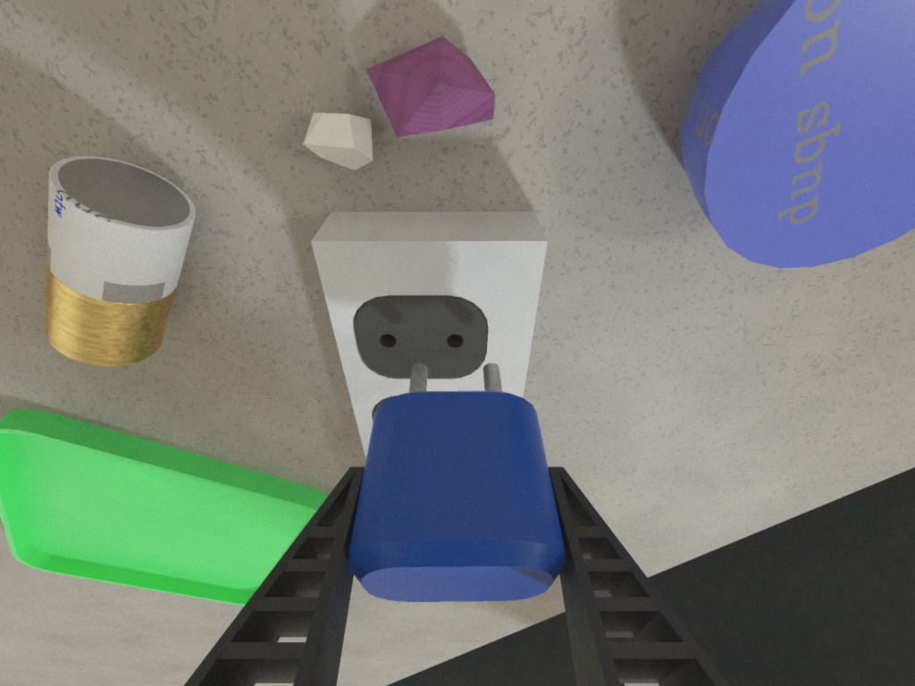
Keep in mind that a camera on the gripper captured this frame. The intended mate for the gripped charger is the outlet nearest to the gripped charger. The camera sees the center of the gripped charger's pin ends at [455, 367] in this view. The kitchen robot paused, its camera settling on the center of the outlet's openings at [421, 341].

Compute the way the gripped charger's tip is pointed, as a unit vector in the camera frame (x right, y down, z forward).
[-0.01, -0.68, 0.74]

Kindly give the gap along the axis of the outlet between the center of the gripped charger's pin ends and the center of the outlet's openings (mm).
10

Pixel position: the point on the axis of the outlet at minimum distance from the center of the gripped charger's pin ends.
[418, 364]

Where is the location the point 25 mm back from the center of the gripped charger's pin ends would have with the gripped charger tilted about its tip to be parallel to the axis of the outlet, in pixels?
[455, 445]

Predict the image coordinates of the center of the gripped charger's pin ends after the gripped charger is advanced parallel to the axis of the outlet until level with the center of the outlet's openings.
[455, 344]

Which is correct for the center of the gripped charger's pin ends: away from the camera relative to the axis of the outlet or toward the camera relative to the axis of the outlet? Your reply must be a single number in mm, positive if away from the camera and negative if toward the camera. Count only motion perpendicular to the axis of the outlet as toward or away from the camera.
1

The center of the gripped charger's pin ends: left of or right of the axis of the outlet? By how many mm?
10 mm right

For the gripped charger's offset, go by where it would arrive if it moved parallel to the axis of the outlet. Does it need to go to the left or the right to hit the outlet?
left

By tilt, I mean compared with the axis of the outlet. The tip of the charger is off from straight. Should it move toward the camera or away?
away

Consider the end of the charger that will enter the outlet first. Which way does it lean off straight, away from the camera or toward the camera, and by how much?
Toward the camera, 3°
